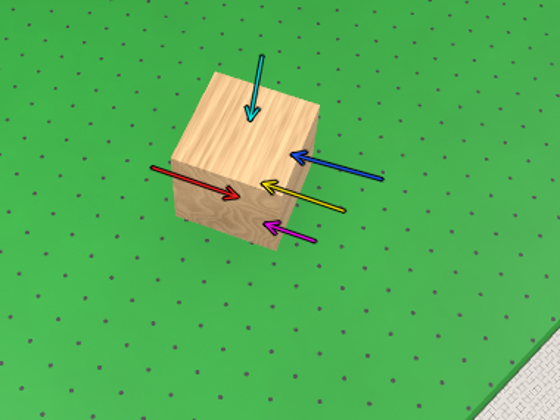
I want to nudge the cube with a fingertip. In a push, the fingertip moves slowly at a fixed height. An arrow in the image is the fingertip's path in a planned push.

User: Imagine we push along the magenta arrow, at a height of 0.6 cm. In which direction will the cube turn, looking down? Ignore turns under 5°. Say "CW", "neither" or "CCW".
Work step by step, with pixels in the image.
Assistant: The push goes from (314, 241) to (265, 224).
In the image, it goes mostly left.
The center of mass is at (245, 161). Projected to the push's height, it's at (244, 184).
The push's line passes below the center of mass.
Pushing left, below the center of mass, turns it clockwise.
Answer: CW
